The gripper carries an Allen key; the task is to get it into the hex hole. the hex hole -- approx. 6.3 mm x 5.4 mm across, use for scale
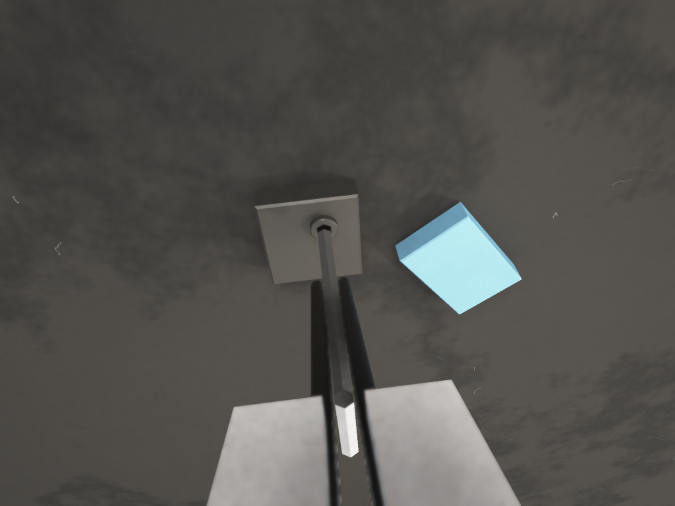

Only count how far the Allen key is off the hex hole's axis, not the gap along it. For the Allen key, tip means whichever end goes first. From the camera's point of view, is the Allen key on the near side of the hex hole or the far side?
The near side.
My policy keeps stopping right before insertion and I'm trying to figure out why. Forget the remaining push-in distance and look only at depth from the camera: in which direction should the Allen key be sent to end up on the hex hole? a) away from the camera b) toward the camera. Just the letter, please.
a
